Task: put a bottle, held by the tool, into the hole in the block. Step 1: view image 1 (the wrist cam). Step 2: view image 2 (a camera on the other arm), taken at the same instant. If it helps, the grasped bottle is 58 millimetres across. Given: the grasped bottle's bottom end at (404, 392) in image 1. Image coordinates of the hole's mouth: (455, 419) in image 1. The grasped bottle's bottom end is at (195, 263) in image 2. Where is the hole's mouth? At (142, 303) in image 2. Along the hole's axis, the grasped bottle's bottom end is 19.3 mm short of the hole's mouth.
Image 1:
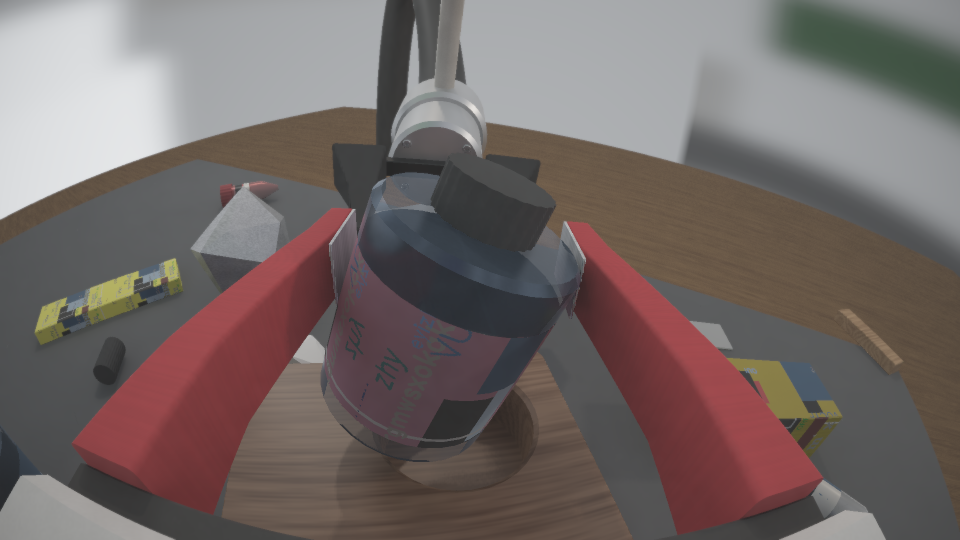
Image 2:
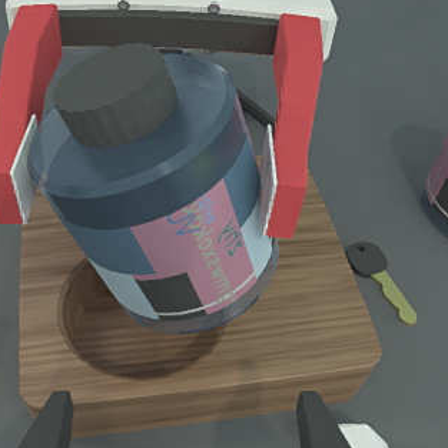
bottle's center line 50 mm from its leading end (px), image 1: (458, 273)
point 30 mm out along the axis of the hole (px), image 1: (459, 363)
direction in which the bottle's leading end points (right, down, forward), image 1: [-0.40, 0.81, 0.43]
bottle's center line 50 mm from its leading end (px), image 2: (145, 157)
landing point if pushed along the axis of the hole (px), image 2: (192, 296)
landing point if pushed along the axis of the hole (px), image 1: (406, 426)
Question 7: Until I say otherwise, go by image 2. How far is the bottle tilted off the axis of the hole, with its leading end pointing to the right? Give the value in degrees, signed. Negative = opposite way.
19
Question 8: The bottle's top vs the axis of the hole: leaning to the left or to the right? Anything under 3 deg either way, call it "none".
left
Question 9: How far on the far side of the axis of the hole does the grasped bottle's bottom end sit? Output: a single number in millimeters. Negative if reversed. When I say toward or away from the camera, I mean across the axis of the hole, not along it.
3.8
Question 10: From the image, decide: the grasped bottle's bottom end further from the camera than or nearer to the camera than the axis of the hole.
further
